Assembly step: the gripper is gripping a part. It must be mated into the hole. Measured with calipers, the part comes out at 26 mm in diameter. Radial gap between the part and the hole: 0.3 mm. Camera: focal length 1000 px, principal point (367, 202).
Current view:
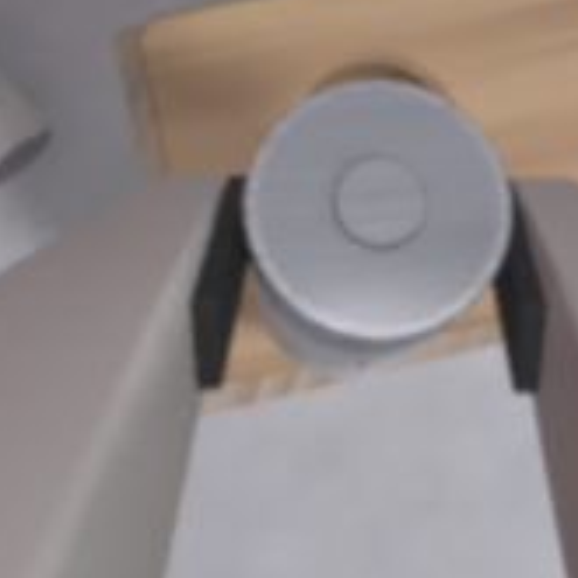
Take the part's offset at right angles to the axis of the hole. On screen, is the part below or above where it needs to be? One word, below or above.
below

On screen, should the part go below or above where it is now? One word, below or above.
above

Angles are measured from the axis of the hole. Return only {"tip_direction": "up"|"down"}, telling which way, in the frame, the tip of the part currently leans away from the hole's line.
{"tip_direction": "down"}

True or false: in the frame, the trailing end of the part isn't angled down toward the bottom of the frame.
True

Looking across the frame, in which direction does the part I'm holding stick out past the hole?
To the left.

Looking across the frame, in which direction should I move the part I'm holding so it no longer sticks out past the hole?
To the right.
